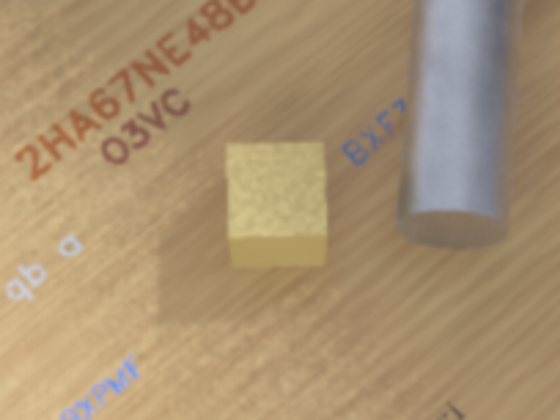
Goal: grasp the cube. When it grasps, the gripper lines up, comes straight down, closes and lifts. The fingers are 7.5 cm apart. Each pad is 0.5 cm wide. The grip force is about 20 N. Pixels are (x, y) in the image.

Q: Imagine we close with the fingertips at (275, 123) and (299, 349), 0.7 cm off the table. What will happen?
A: It's held firmly, and lifts cleanly.
